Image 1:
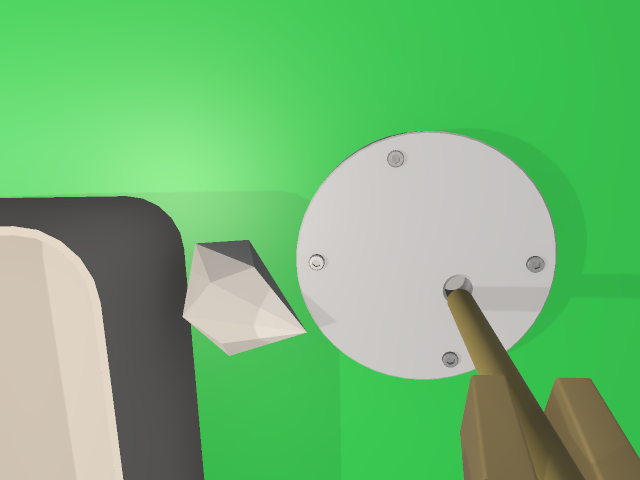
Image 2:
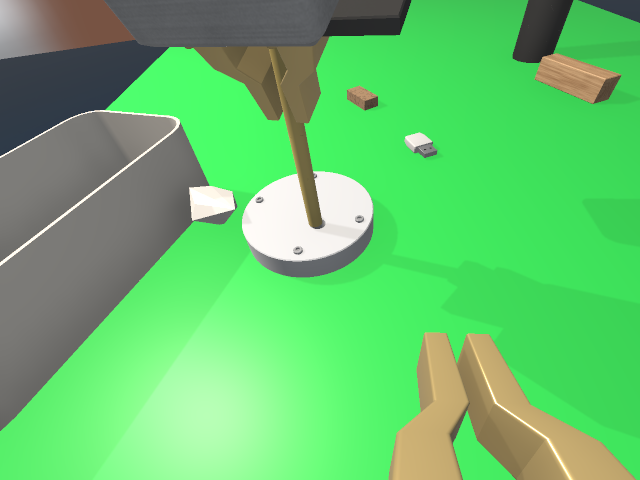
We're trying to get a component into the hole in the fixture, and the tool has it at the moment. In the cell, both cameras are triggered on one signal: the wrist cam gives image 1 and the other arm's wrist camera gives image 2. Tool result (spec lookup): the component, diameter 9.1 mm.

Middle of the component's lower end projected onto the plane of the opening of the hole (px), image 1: (458, 298)
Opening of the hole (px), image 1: (459, 290)
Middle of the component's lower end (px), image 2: (315, 222)
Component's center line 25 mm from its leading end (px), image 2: (309, 191)
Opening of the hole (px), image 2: (318, 222)
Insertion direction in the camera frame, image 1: [0.08, -0.21, 0.97]
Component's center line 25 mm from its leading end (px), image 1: (474, 327)

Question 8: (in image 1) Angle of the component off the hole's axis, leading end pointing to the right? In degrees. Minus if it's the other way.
2

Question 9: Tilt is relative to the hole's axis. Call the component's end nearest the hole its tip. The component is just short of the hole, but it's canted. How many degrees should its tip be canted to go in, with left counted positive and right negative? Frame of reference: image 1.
+2°

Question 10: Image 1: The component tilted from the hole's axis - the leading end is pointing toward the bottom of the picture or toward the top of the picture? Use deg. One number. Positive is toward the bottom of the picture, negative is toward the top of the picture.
0
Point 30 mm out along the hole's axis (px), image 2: (312, 186)
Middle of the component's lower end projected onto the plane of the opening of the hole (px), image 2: (316, 225)
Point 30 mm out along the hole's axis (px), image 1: (479, 321)

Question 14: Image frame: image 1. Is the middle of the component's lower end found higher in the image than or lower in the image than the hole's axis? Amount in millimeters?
3.1 mm lower
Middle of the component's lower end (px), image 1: (460, 301)
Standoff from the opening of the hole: 3.1 mm
